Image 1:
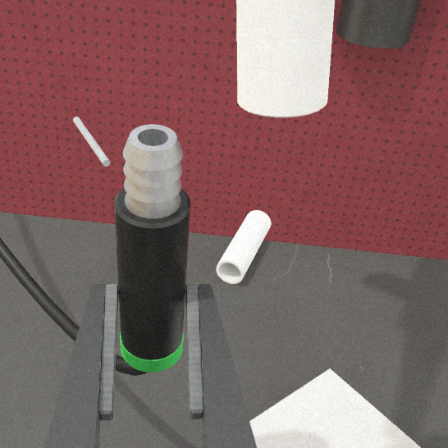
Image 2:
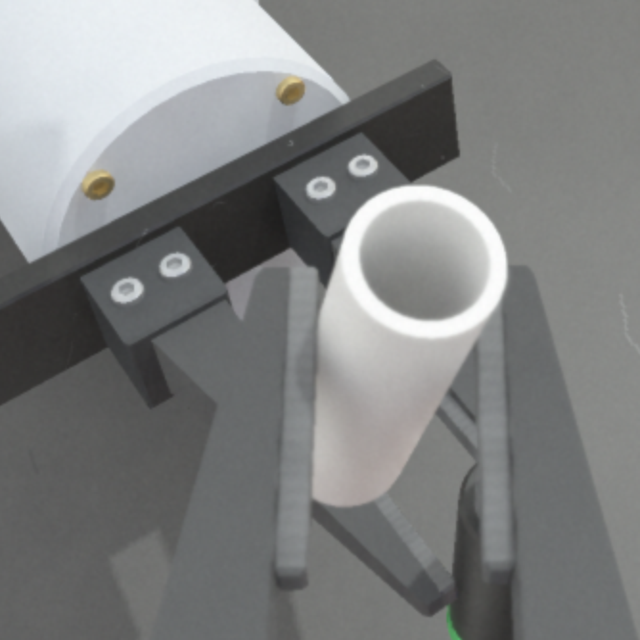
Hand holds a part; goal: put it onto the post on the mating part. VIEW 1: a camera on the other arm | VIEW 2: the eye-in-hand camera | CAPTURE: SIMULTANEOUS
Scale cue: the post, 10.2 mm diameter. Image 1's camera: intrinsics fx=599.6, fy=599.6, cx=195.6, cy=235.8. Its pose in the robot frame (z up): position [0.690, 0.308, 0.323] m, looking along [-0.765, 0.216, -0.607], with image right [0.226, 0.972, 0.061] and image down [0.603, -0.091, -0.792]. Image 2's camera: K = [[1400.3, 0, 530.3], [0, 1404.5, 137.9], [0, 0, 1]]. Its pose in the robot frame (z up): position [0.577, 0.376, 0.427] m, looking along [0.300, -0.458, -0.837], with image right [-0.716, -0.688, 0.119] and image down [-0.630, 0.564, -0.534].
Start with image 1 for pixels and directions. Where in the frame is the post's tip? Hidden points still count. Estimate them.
[153, 137]

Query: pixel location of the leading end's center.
[282, 101]

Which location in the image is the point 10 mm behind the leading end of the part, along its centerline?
[284, 31]

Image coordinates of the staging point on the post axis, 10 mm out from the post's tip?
[153, 82]

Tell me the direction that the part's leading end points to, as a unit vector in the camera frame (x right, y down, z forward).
[0.05, 0.84, 0.54]

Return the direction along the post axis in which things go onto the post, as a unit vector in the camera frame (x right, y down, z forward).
[-0.05, 0.74, 0.68]

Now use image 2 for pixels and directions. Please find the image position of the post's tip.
[524, 452]

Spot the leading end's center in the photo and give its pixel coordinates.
[343, 445]

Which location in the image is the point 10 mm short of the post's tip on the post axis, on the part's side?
[531, 413]

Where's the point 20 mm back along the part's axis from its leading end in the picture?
[375, 373]

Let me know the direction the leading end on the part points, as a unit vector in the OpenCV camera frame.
[-0.25, 0.51, 0.82]

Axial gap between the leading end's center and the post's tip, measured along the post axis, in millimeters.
11 mm

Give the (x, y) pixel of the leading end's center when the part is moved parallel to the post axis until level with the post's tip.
[346, 489]

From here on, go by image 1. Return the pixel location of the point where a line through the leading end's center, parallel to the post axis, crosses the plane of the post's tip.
[271, 166]

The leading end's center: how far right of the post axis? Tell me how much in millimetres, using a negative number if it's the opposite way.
+19

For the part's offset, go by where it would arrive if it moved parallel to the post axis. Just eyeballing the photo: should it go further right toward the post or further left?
It should go further left.

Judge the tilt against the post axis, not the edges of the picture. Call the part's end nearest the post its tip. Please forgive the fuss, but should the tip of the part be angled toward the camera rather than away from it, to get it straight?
No

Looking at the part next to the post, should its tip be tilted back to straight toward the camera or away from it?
Its tip should be tilted back away from the camera.

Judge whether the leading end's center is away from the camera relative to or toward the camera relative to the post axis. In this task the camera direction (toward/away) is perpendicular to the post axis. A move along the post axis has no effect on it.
toward

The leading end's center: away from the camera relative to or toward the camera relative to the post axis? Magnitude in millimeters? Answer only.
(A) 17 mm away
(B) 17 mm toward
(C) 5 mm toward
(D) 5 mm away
C

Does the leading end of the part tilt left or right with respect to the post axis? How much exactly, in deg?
6° right

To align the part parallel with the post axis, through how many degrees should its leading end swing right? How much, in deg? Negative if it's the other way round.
-6
